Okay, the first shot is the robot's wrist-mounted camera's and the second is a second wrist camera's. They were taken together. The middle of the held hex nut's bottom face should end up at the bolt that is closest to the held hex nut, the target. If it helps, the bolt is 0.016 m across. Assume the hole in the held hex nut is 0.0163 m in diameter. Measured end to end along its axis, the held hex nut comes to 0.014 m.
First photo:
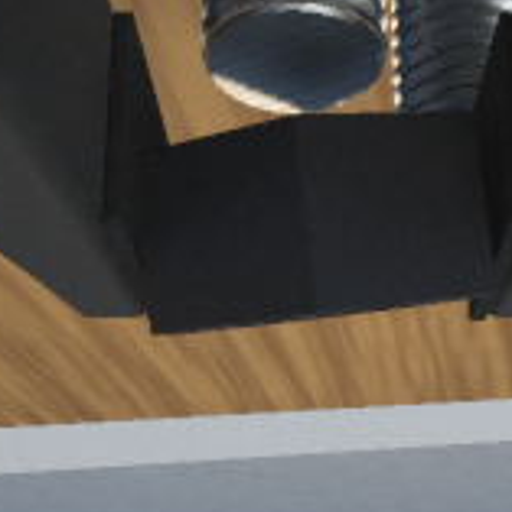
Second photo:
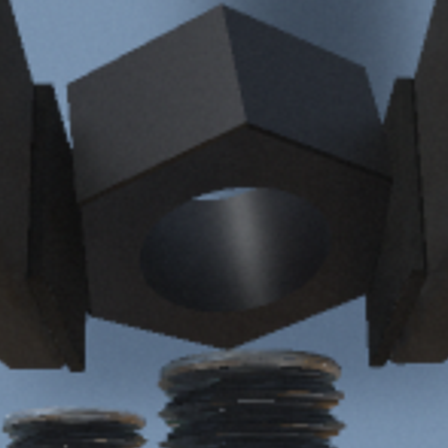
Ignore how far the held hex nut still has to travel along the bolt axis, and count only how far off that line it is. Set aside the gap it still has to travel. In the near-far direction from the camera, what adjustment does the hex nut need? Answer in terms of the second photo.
Move it farther from the camera.

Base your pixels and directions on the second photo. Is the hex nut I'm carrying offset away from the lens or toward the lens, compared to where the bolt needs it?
It's offset toward the lens.

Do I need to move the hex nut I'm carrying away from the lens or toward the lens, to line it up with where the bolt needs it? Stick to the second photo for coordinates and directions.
I need to move it away from the lens.

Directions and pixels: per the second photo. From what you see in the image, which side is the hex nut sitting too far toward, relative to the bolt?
The left

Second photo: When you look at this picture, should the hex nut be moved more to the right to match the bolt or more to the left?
right

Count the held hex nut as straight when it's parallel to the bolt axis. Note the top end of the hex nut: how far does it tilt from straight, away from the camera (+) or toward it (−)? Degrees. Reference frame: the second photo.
22°

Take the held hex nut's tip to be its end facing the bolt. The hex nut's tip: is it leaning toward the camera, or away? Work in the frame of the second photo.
toward

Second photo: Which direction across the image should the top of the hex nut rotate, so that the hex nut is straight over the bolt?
Right

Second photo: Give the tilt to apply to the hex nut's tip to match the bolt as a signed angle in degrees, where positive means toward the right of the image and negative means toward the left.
-7°
